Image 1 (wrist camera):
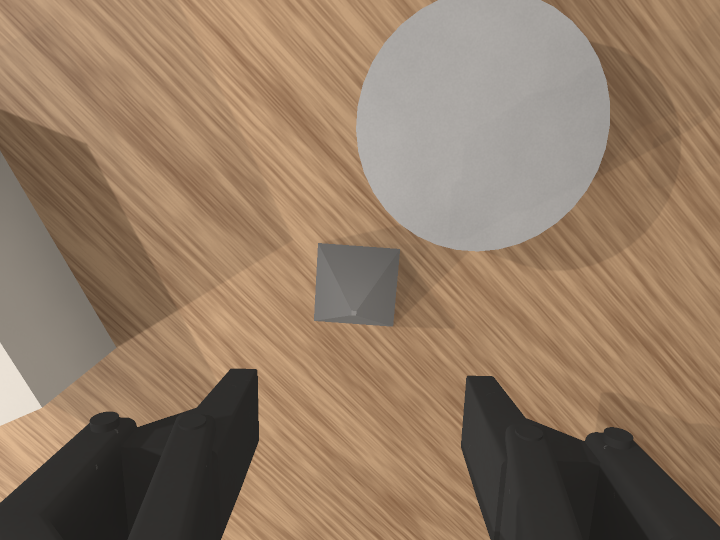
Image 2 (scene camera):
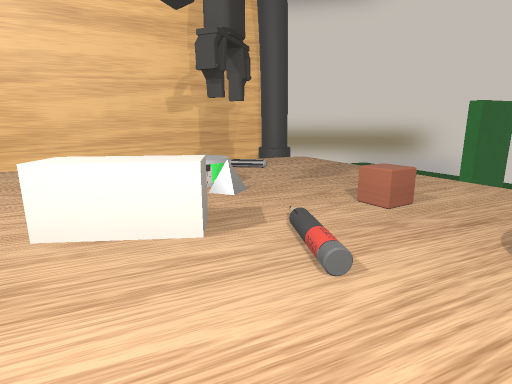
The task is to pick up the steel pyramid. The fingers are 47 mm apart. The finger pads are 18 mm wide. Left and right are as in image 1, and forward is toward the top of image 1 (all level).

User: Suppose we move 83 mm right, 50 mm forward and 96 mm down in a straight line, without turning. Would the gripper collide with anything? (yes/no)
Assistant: yes
